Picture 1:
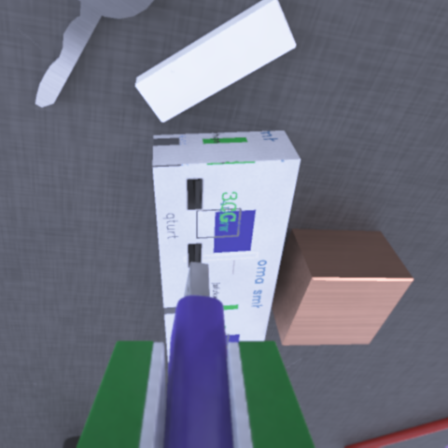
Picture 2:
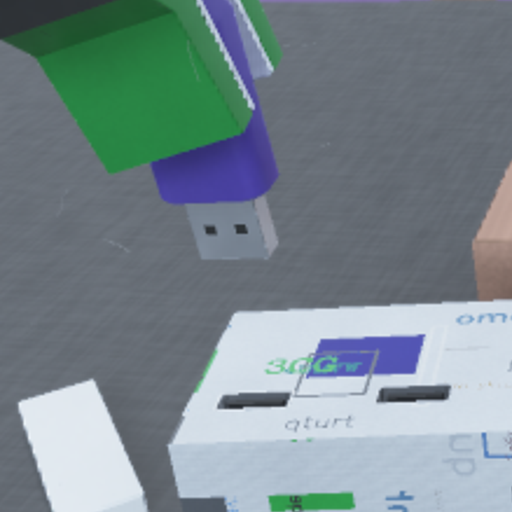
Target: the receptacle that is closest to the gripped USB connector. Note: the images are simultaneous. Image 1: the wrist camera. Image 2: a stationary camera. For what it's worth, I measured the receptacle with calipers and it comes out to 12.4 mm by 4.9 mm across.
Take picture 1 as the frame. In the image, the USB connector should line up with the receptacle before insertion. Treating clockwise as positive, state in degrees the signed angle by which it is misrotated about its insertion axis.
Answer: +9°
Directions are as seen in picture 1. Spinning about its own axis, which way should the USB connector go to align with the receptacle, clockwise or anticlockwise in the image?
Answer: It should go anticlockwise.
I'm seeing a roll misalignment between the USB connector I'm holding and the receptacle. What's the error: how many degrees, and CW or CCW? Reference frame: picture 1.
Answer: 9° CW
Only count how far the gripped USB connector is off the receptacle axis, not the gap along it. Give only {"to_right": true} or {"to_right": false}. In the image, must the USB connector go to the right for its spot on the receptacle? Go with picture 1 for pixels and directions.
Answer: {"to_right": true}
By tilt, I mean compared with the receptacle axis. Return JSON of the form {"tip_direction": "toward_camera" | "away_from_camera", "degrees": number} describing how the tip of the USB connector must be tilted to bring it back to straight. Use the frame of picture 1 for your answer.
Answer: {"tip_direction": "toward_camera", "degrees": 4}
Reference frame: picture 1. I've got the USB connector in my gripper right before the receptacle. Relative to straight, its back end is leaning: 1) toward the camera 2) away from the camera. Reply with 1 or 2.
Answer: 1
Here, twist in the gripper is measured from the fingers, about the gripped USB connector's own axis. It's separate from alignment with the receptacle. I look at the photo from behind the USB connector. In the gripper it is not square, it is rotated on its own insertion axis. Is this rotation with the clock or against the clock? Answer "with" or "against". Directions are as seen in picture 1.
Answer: with
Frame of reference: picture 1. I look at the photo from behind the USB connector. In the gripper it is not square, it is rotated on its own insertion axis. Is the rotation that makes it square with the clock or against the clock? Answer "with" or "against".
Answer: against
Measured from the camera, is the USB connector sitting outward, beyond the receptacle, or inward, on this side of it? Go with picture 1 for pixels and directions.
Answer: Outward
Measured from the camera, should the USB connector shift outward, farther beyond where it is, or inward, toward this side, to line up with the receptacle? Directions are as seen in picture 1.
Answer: Inward
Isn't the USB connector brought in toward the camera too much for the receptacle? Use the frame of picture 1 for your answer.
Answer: No
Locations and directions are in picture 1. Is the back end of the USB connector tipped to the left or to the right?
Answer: left
